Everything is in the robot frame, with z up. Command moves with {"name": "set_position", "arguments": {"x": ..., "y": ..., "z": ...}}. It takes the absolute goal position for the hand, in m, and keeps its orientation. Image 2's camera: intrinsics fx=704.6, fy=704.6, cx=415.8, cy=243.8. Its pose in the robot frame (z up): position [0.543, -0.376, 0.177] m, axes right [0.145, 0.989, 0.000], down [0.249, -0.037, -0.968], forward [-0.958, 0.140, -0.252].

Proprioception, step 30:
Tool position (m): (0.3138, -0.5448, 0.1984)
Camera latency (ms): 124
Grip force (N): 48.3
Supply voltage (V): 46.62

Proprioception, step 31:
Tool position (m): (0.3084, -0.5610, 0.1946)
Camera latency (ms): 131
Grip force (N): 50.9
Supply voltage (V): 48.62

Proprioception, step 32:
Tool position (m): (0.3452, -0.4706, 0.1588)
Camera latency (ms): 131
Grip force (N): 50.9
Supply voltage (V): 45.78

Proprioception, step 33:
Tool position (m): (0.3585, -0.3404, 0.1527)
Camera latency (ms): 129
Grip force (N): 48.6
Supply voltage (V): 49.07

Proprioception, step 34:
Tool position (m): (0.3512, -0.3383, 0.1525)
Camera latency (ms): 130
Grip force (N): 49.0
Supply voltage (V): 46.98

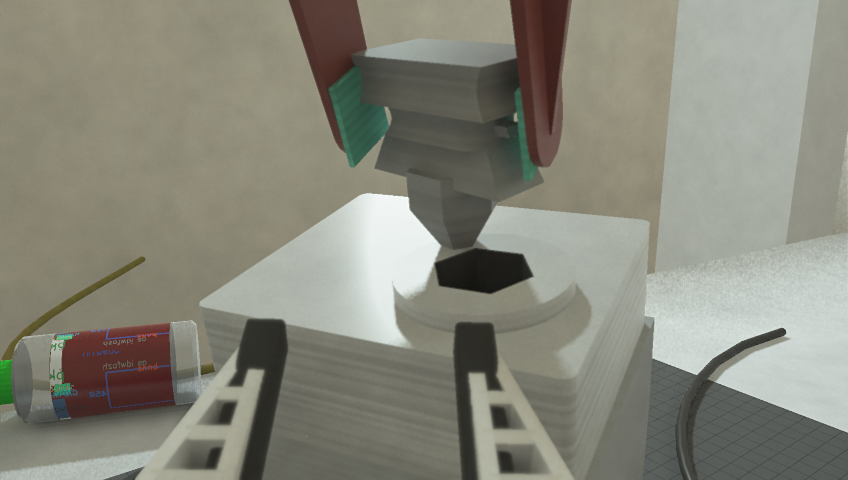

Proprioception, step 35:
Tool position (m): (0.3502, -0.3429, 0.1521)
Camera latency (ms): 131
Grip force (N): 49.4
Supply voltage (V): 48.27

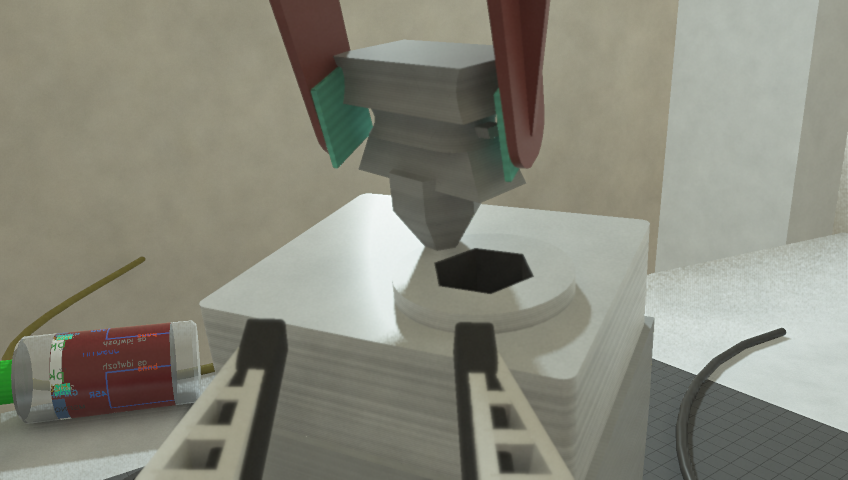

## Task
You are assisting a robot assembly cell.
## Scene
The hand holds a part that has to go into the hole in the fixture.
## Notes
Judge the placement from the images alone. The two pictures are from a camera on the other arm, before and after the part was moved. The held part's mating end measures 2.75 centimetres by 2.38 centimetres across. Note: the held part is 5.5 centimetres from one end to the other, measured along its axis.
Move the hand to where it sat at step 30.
{"name": "set_position", "arguments": {"x": 0.3138, "y": -0.5448, "z": 0.1984}}
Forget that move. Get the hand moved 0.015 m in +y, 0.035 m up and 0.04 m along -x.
{"name": "set_position", "arguments": {"x": 0.3102, "y": -0.3279, "z": 0.1871}}
